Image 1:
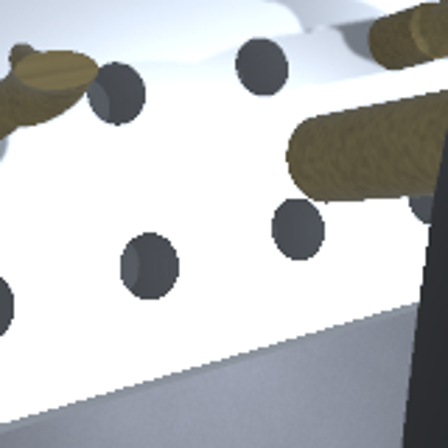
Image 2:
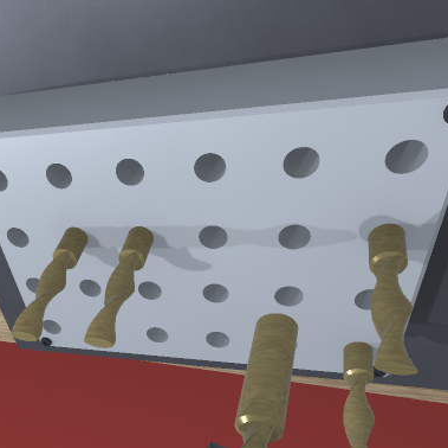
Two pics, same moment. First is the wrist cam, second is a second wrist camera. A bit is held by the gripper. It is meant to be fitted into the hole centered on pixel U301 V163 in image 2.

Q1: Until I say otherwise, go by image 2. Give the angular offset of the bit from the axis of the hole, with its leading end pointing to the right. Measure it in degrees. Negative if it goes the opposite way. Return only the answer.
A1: +2.2
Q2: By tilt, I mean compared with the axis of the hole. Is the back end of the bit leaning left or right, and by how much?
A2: Left, 2.2°
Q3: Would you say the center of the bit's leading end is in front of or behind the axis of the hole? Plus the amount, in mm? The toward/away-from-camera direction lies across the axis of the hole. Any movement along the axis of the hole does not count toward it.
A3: behind, 12 mm
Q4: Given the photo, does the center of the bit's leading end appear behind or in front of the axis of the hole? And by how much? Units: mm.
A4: behind, 12 mm
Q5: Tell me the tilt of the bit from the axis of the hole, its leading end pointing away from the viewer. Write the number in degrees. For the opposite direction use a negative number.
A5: +0.9
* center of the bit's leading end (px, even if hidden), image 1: (318, 159)
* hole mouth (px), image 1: (149, 266)
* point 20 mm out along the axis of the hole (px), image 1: (196, 265)
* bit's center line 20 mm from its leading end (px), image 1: (413, 146)
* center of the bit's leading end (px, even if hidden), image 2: (277, 325)
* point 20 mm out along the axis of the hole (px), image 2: (297, 198)
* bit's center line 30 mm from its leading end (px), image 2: (261, 414)
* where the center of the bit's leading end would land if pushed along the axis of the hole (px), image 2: (292, 196)
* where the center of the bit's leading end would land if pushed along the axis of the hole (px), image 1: (145, 189)
